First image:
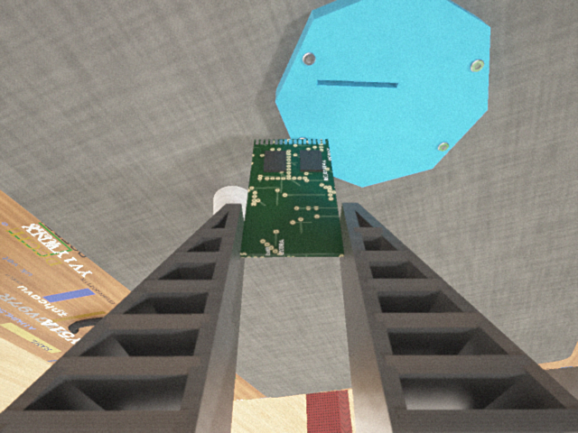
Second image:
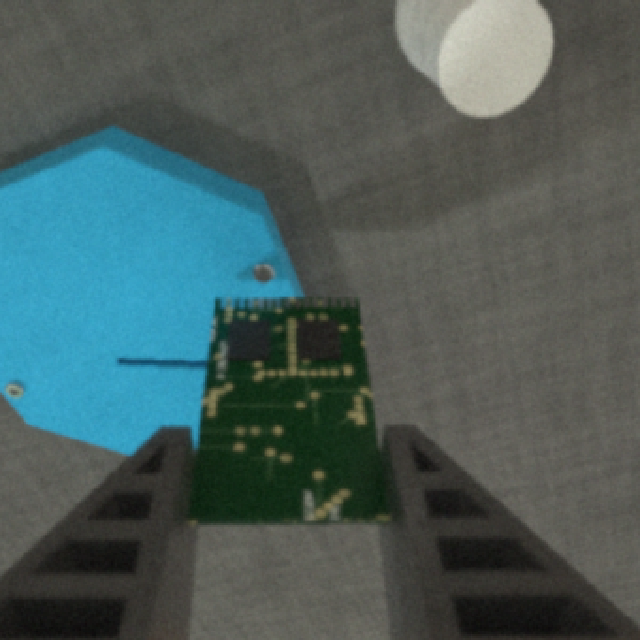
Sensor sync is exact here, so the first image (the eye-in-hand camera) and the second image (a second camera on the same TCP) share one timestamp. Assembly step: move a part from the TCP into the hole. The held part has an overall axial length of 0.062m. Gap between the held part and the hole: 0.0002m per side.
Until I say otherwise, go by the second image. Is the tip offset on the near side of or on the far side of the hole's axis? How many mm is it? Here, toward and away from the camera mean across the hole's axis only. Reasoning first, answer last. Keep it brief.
The second image: tip at [286, 300], hole at [181, 364]
The first image: tip at [291, 140], hole at [357, 84]
Let g be the gap along the axis, d the offset away from the second image's camera, and s the offset to the right in the second image
s ≈ 23.0 mm
In the second image it looks -18.0 mm out along the axis: 0.63 g + 0.78 d - 0.08 s = -18.0
In the first image it looks 11.2 mm out along the axis: 0.45 g - 0.77 d - 0.46 s = 11.2
Solving: g = 5.4 mm, d = -25.1 mm
=> Near side, 25.1 mm

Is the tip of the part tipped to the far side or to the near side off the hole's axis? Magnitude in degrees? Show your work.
If it were straight, the part would be seen about 33° from end-on
It's seen about 33° from end-on
Its rear end leans 33 - 33 = 0°
=> 0 degrees

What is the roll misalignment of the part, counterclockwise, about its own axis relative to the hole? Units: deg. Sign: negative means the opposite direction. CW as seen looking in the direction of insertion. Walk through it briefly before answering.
Across its tip, its midline runs from [215, 301] to [357, 299]
Matched to the hole, that would run from [215, 298] to [357, 302]
So it's rolled about 3° counterclockwise
=> 3

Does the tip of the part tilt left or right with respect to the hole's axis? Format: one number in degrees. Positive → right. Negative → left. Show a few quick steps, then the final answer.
Tip at [286, 300]
50 mm back along its center line: [287, 464]
If it were straight, that would be at [287, 464]
The difference has a component of 0.0 px right
At about 5.89 px/mm, that's 0.0 / 5.89 = 0.0 mm
Its rear end leans asin(0.0 / 50) = 0° that way
=> 0

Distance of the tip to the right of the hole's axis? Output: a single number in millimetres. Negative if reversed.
23.0

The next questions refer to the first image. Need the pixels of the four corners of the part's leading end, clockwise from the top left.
[254, 139], [328, 138], [327, 141], [254, 142]

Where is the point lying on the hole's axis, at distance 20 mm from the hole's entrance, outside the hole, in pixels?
[365, 110]

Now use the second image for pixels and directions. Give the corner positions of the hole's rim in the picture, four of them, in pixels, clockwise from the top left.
[117, 359], [245, 363], [245, 369], [118, 365]

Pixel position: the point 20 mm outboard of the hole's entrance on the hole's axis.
[172, 418]

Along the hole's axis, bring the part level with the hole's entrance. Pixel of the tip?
[286, 287]

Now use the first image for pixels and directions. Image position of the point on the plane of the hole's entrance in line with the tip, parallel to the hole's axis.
[291, 133]

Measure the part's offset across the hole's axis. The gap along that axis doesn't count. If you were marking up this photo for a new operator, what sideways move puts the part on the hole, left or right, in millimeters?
Right, 29.8 mm

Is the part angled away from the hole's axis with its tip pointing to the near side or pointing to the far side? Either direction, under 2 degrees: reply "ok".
ok
